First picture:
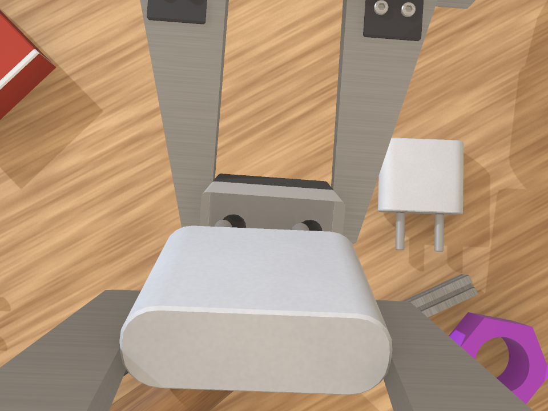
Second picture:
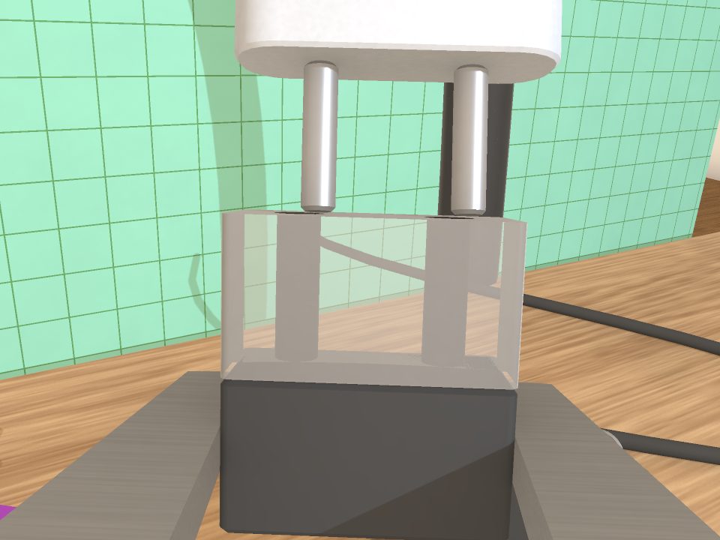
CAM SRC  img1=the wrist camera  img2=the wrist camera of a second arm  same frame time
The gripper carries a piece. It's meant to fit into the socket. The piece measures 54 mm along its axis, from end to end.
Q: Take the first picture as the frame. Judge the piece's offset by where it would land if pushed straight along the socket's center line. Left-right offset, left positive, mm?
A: 2 mm

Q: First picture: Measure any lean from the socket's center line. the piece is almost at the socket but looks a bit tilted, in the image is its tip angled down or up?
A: its tip is angled up.

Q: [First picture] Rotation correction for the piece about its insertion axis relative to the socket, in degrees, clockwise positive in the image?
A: +2
